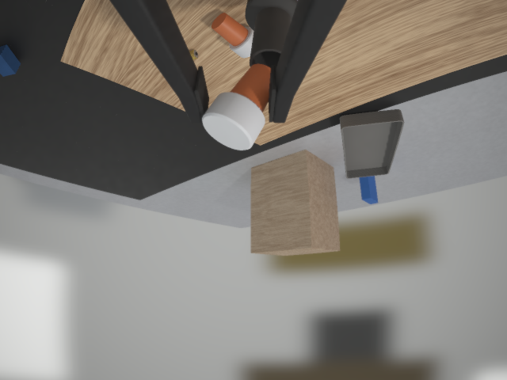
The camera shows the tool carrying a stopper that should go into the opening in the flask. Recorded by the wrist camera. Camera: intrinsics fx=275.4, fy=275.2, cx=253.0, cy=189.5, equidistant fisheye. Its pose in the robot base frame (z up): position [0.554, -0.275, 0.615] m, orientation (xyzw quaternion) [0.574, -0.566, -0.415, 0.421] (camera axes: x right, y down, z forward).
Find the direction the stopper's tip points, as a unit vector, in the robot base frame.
[-0.04, -0.45, -0.89]

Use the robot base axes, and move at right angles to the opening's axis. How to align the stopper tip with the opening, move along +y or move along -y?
-y

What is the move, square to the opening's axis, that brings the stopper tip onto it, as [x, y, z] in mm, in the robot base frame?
[3.0, -3.2, 0.2]

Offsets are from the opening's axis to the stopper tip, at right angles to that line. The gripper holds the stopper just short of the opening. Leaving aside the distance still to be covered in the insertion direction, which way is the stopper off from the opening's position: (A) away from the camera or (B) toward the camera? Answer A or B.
A

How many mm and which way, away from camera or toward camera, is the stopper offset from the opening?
3 mm away from the camera.

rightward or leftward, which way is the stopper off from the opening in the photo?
leftward

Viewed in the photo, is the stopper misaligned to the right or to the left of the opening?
Left

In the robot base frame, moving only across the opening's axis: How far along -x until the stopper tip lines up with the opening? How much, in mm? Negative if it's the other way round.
-3

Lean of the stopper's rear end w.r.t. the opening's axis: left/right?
left
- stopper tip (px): (263, 76)
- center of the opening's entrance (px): (270, 64)
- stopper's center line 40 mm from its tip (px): (230, 126)
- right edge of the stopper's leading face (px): (278, 81)
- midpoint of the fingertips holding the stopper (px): (238, 109)
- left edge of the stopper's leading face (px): (249, 71)
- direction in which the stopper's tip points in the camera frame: [0.45, -0.84, 0.31]
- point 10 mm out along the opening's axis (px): (269, 76)
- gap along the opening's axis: 8 mm
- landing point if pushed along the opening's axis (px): (264, 67)
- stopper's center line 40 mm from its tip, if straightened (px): (258, 133)
